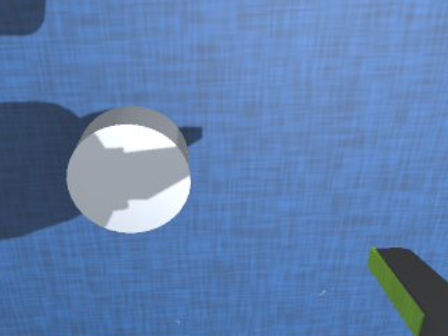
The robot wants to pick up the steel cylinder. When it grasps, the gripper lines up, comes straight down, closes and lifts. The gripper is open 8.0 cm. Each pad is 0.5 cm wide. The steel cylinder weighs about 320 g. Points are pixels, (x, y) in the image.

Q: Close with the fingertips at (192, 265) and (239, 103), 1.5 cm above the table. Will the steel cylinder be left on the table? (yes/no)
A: yes
